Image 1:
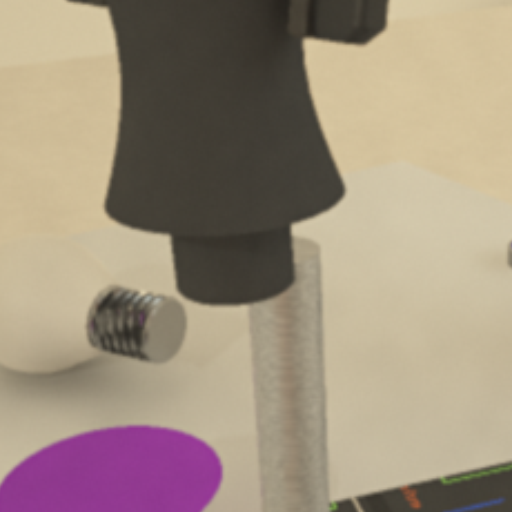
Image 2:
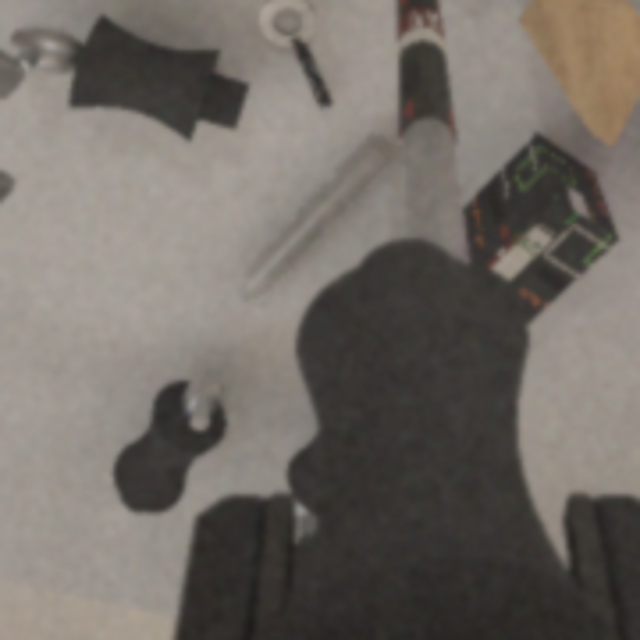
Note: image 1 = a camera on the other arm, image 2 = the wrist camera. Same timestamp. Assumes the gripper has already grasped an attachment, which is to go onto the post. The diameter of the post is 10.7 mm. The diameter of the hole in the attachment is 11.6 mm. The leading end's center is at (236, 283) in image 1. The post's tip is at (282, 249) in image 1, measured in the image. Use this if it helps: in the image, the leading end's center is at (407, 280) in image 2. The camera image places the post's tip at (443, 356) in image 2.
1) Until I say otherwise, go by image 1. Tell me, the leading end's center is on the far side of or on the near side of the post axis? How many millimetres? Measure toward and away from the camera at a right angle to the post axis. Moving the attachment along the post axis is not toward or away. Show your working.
Image 1: leading end at (236, 283), post at (282, 249)
Image 2: leading end at (407, 280), post at (443, 356)
Let g be the gap along the axis, d the offset away from image 1's camera, and s the offset to the right in image 1
s ≈ -6.3 mm
In image 1 it looks -4.0 mm out along the axis: 0.93 g + 0.38 d + 0.01 s = -4.0
In image 2 it looks -4.1 mm across the axis (right is positive): 0.59 d - 0.81 s = -4.1
Solving: g = 2.1 mm, d = -15.6 mm
Answer: near side, 15.6 mm

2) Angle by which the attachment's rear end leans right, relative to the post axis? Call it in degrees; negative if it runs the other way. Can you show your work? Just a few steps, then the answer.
Leading end at (236, 283)
30 mm back along its center line: (212, 47)
If it were straight, that would be at (219, 48)
The difference has a component of 7.6 px left
At about 8.84 px/mm, that's 7.6 / 8.84 = 0.9 mm
Its rear end leans asin(0.9 / 30) = 2° that way, so its leading end points right
Answer: -2

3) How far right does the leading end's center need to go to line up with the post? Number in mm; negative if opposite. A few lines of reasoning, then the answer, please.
Leading end at (236, 283), post at (282, 249)
Gap along the axis ≈ 2.0 mm
Pushed straight on, it lands at (237, 297)
Its miss has a component of 47.5 px left
Scale that way ≈ 7.52 px/mm
Offset = 47.5 / 7.52 = 6.3 mm
Answer: 6.3

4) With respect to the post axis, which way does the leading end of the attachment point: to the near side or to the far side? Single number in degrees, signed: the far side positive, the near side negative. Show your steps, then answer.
If it were straight, the attachment would be seen about 66° from end-on
It's seen about 67° from end-on
Its rear end leans 67 - 66 = 1° to the far side, so its leading end points to the near side
Answer: -1
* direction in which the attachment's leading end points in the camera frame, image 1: [0.00, 0.92, 0.40]
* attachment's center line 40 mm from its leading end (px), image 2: (430, 574)
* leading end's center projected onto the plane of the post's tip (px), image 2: (407, 270)

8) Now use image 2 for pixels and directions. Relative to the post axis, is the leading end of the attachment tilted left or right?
left
